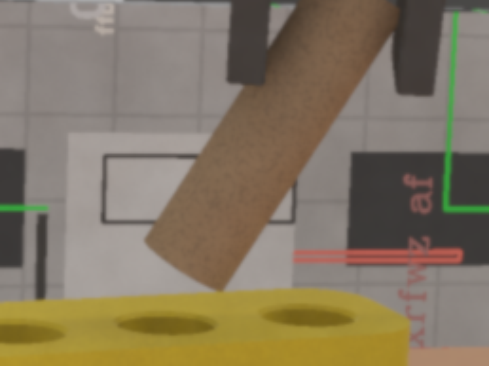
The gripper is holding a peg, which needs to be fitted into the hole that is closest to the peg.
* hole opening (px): (166, 322)
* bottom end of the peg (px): (183, 265)
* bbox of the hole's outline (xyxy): [117, 311, 214, 334]
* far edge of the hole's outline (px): (166, 312)
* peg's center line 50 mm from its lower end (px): (338, 27)
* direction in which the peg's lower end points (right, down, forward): [-0.54, 0.83, 0.09]
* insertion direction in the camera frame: [-0.04, 0.99, 0.15]
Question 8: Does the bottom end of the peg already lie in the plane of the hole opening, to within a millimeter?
no
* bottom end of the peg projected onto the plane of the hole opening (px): (181, 325)
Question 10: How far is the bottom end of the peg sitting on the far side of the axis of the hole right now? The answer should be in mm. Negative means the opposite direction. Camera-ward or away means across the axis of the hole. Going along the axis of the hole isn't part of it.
-2
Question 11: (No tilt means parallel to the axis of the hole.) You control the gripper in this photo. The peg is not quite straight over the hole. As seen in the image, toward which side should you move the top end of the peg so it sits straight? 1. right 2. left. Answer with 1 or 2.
2
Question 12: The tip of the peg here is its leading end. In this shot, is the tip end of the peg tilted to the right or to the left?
It's tilted to the left.
